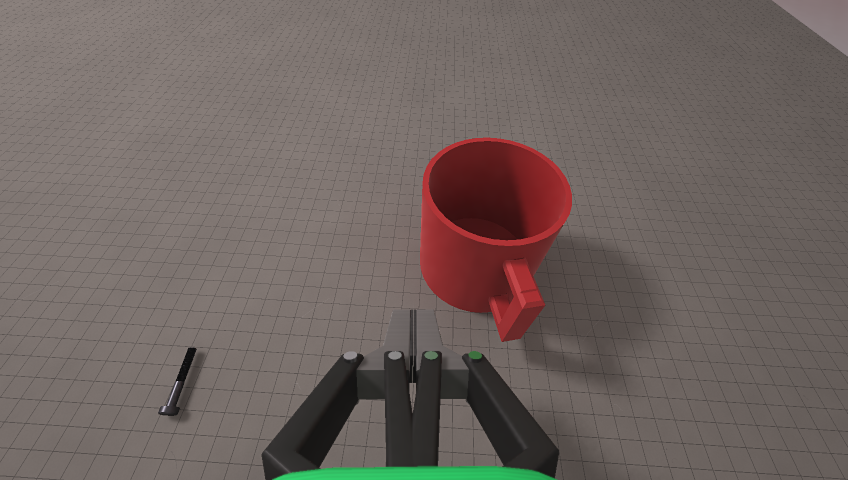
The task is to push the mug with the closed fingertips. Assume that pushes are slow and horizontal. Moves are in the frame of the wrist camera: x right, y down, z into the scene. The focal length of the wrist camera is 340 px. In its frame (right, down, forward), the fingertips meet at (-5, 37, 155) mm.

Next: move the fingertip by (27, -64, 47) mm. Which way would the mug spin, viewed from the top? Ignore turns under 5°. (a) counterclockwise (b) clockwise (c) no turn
b
